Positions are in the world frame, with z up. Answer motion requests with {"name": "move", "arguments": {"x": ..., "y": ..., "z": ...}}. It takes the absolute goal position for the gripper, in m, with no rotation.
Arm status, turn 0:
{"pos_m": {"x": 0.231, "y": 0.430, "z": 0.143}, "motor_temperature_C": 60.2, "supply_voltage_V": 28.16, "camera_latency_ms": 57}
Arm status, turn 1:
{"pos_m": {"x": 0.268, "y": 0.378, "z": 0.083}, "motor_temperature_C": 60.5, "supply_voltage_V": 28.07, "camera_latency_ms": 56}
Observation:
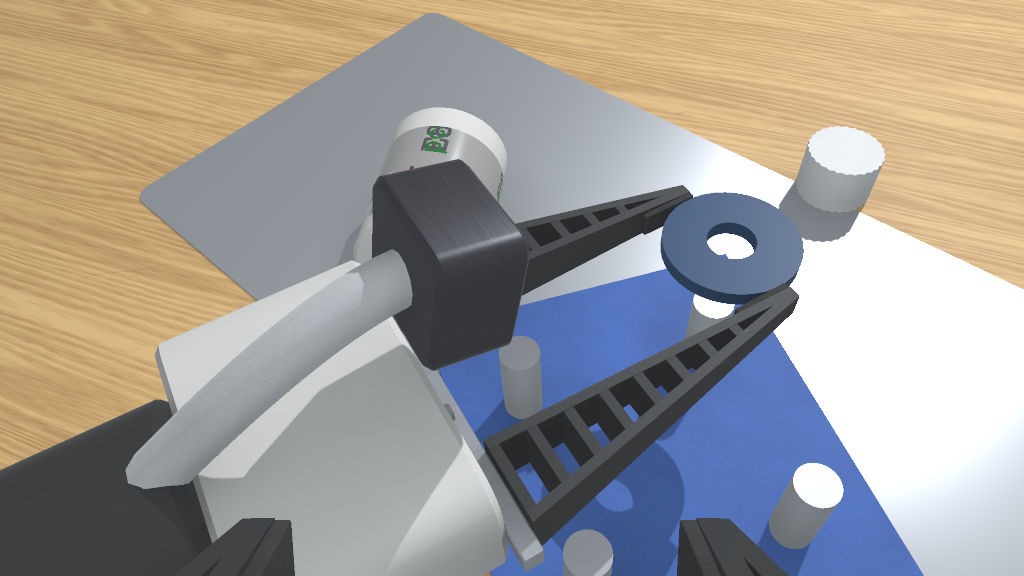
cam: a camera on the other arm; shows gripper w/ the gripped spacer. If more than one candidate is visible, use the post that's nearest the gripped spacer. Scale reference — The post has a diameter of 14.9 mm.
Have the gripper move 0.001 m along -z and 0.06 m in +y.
{"name": "move", "arguments": {"x": 0.268, "y": 0.438, "z": 0.082}}

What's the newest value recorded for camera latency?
56 ms

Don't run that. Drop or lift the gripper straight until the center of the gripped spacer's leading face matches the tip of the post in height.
{"name": "move", "arguments": {"x": 0.268, "y": 0.378, "z": 0.054}}
